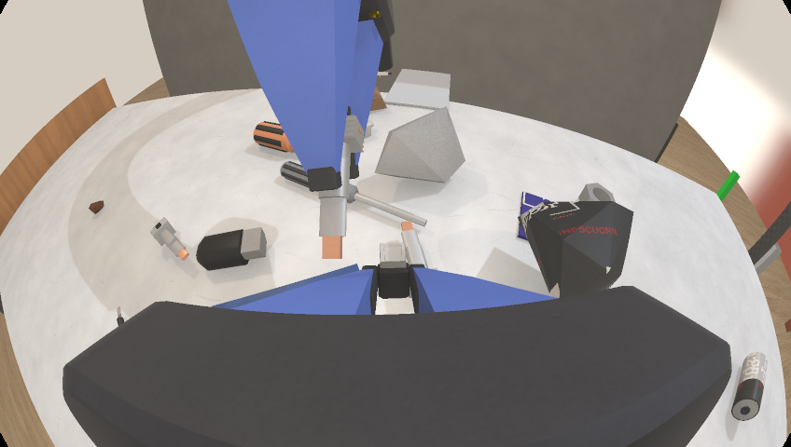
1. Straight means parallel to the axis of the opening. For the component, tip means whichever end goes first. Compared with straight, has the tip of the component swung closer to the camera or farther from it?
closer
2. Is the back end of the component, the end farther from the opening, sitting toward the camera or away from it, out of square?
Away from it
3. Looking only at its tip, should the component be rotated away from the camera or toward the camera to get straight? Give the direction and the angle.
Away from the camera, 23.3°
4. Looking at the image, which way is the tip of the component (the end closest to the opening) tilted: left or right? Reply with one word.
left
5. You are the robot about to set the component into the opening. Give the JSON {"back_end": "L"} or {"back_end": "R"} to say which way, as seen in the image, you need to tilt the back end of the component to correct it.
{"back_end": "L"}
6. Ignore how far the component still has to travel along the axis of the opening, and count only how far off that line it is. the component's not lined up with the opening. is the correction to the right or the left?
to the right
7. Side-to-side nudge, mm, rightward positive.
23.2 mm
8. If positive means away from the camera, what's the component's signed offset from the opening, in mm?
-20.1 mm
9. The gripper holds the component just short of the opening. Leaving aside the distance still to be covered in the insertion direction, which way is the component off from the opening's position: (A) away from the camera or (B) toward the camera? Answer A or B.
B
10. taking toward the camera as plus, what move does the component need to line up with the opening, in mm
-20.1 mm
